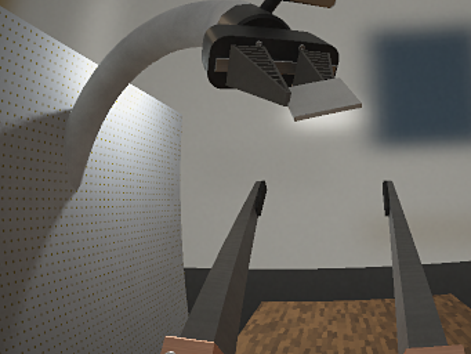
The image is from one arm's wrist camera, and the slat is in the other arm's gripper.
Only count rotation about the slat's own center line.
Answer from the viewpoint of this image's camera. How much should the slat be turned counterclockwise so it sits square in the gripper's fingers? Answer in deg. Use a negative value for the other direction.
-18.2
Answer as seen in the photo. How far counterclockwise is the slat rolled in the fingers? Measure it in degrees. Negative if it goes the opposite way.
+18.2
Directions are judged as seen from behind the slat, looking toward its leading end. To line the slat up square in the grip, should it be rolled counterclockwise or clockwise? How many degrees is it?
18.2 deg counterclockwise
